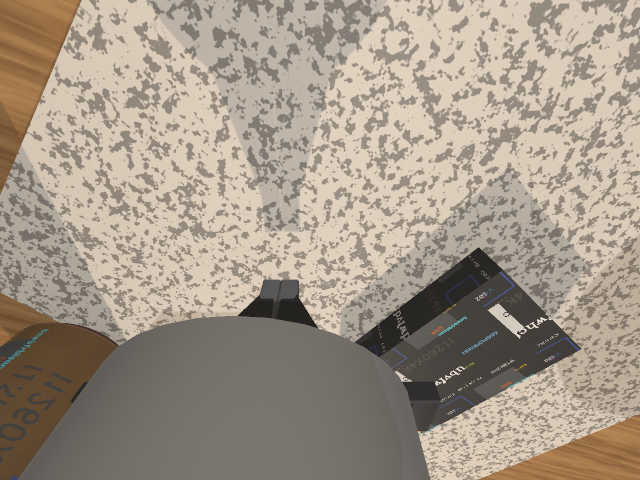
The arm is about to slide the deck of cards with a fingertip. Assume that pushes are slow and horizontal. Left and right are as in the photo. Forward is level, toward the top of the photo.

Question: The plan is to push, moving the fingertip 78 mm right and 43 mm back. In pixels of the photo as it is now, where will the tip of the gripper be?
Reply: [436, 353]

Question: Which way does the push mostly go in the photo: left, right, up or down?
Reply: right

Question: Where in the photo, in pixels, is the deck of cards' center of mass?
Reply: [447, 352]

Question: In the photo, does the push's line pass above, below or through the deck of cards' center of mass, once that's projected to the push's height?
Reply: Through it

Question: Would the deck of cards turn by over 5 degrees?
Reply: No.

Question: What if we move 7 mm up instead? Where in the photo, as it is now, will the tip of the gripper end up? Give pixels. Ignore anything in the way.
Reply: [279, 296]

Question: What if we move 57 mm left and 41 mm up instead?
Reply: [83, 365]

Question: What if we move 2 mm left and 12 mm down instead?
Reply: [281, 271]
